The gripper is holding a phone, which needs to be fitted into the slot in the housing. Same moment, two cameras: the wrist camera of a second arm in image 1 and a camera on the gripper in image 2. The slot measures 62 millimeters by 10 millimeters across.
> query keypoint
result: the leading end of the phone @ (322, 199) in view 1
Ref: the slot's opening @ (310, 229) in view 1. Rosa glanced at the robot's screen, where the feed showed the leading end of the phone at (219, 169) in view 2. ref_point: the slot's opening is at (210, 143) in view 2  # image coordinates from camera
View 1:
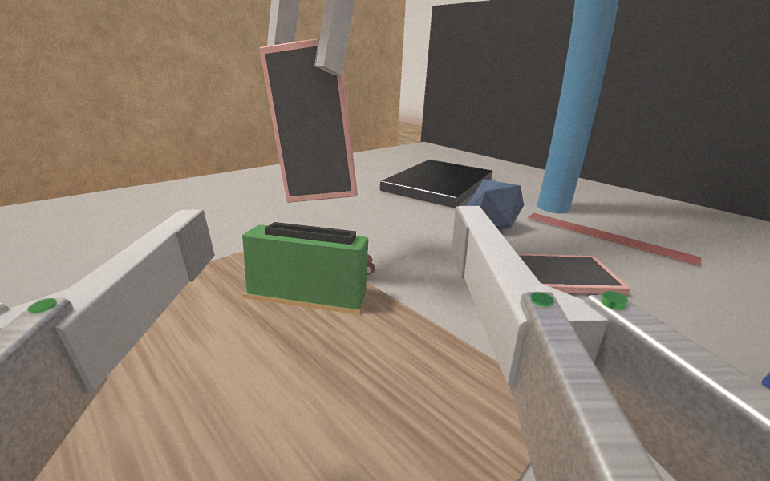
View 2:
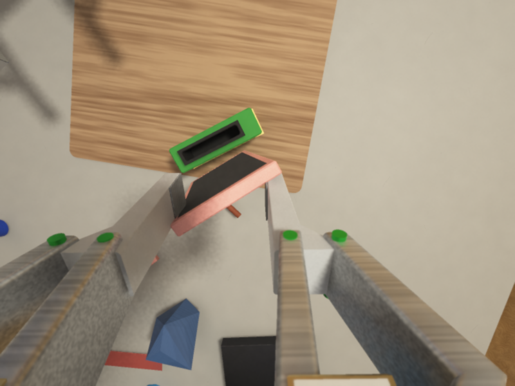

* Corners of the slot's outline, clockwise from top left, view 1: (270, 227), (276, 223), (351, 232), (348, 236)
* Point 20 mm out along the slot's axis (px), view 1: (310, 204)
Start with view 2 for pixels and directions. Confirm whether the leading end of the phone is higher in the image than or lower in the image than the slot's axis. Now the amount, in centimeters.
2.32 cm lower
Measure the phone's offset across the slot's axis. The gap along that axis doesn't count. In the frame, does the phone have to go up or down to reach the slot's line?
It has to go up in the frame.
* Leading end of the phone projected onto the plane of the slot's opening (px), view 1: (322, 220)
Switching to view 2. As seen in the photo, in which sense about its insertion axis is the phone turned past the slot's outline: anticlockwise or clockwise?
anticlockwise
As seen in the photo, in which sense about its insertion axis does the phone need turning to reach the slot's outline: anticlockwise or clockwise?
clockwise
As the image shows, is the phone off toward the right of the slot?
Yes
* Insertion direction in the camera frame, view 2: [0.00, -0.25, 0.97]
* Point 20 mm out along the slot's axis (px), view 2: (206, 144)
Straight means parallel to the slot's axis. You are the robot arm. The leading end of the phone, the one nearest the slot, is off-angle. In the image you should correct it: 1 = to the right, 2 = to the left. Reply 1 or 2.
1
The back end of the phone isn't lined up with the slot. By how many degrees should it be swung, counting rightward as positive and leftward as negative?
-10°
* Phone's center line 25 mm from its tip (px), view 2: (220, 173)
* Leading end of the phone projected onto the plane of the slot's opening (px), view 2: (222, 166)
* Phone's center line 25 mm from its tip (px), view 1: (317, 168)
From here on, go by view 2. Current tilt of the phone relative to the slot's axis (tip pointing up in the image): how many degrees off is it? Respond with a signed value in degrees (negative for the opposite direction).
-2
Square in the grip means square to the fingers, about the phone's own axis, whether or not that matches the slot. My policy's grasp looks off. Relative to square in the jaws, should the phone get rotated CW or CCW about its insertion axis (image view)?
CW
